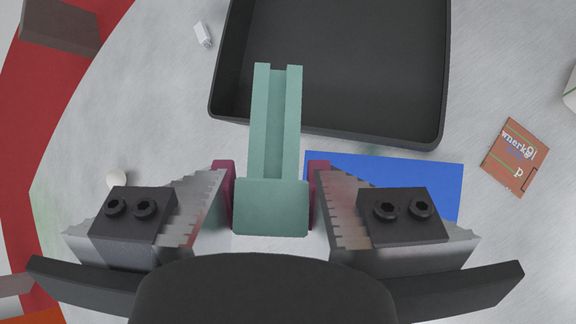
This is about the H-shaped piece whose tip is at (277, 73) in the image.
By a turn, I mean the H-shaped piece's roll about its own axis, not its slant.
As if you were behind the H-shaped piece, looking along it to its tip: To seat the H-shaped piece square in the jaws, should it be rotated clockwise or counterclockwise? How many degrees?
Counterclockwise, 5 deg
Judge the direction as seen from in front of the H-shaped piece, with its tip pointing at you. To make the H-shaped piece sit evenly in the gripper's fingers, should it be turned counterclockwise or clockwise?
Clockwise
